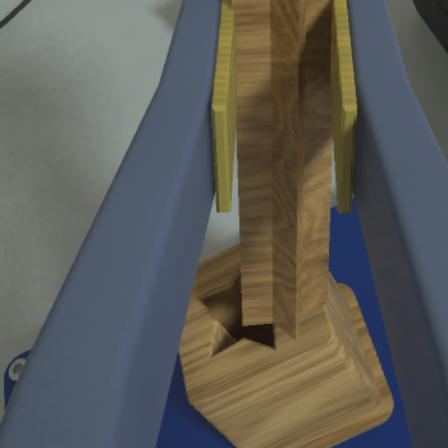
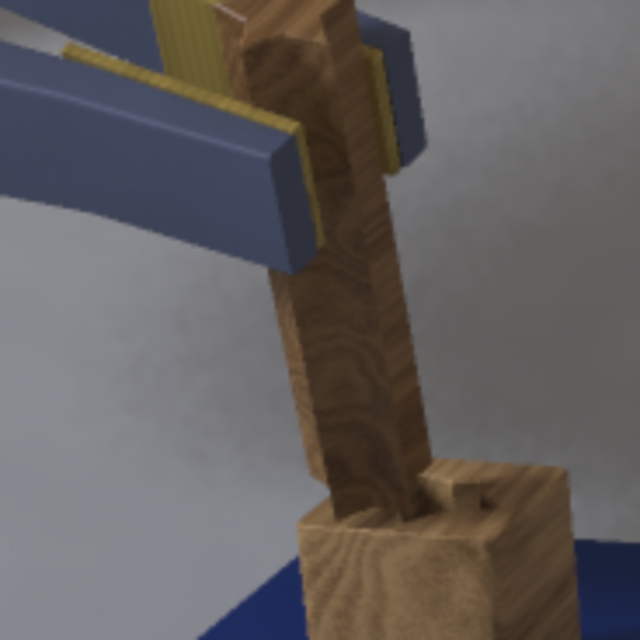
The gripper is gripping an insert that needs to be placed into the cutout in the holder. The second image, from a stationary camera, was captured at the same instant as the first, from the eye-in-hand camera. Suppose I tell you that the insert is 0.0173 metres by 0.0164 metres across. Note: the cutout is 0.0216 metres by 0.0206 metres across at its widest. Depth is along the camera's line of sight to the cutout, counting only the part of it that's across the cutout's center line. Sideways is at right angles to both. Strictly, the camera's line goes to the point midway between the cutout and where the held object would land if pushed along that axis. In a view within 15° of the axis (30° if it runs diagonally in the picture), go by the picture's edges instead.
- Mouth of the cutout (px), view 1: (244, 306)
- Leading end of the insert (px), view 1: (281, 304)
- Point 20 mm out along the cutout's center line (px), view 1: (205, 259)
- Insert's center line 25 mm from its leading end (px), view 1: (280, 212)
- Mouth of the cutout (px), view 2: (435, 494)
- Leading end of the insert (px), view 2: (372, 484)
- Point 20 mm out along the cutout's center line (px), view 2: (422, 364)
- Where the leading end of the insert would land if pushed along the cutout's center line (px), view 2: (375, 511)
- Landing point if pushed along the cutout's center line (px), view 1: (288, 313)
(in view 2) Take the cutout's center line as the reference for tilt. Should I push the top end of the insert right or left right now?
Right
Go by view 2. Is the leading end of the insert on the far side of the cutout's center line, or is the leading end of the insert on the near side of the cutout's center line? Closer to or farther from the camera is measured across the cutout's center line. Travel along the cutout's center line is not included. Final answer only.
Near side
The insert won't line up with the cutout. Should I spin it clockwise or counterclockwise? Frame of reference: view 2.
Spin it 13.6° counterclockwise.
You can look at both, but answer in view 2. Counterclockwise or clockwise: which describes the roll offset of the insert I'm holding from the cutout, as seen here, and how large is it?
Clockwise, 13.6°.
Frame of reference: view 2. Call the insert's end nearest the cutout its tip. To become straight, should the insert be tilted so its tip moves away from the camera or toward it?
It should be tilted so its tip moves toward the camera.
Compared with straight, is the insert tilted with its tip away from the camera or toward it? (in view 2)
It's tilted with its tip away from the camera.
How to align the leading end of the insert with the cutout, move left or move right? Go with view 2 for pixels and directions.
Right
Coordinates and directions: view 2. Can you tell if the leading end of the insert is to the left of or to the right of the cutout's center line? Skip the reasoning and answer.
Left
